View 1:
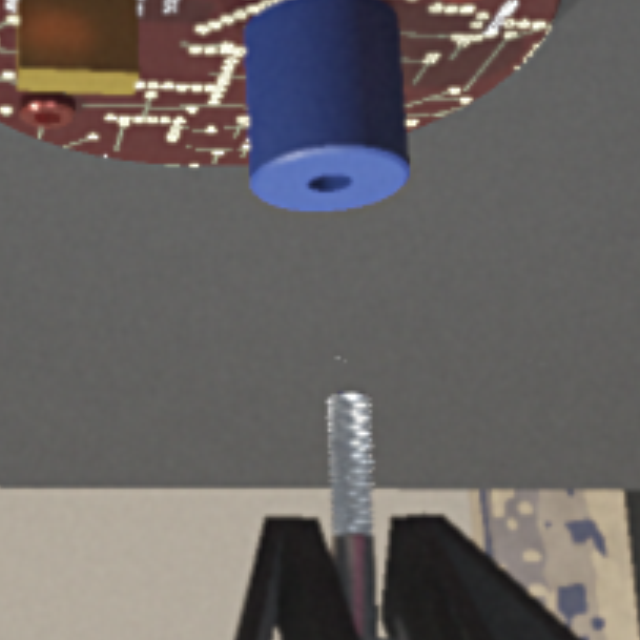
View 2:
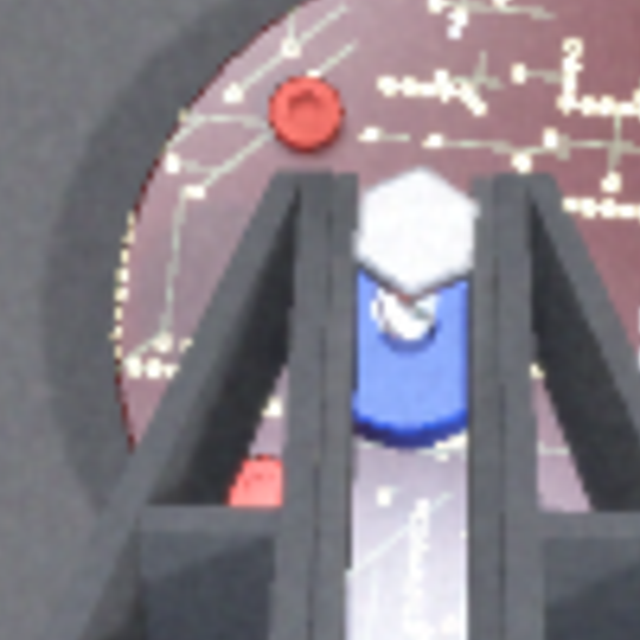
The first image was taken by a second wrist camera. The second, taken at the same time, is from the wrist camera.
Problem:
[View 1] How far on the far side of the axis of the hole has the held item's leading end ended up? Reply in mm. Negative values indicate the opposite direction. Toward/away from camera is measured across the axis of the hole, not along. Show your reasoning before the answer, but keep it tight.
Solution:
Tip at [348, 396], hole at [329, 183]
Gap along the axis ≈ 21.1 mm
Pushed straight in, it lands at [335, 176]
Its miss has a component of 6.5 px toward the camera
Scale that way ≈ 4.11 px/mm
Offset = 6.5 / 4.11 = 1.6 mm
Answer: -1.6
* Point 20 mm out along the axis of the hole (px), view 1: [341, 389]
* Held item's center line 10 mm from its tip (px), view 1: [352, 507]
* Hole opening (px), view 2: [407, 326]
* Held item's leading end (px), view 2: [403, 307]
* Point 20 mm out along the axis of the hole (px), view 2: [407, 283]
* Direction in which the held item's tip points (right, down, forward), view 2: [-0.04, 0.19, 0.98]
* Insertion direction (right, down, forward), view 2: [-0.02, 0.16, 0.99]
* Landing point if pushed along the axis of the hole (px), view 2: [404, 349]
